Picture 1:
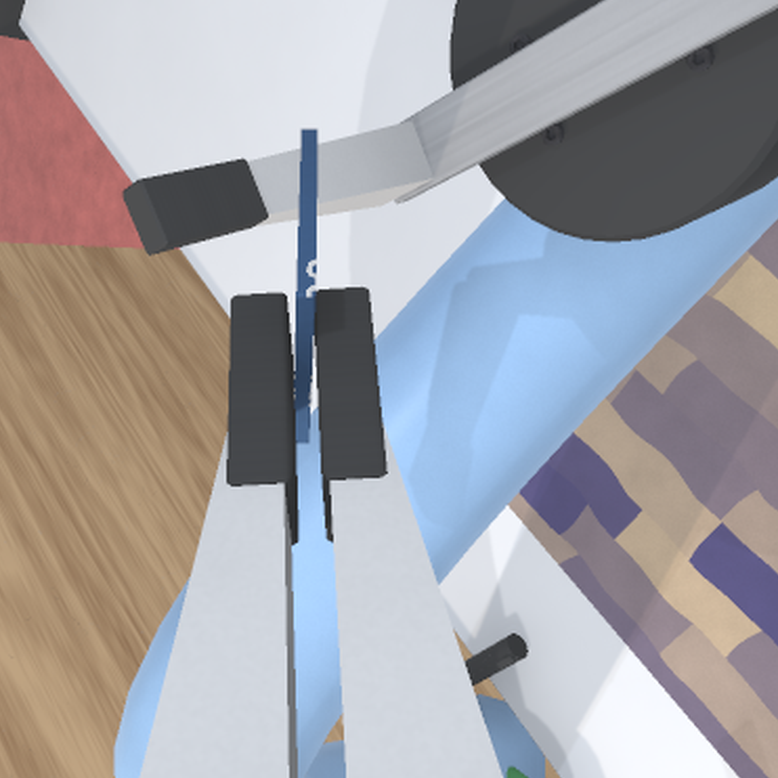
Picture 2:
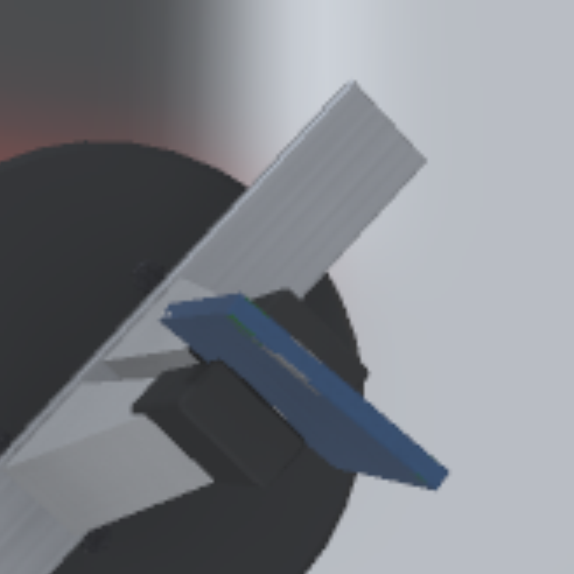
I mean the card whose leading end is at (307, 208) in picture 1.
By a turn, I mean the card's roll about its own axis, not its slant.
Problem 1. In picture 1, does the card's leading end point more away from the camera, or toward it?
Away
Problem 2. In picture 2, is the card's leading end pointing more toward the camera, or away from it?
Toward
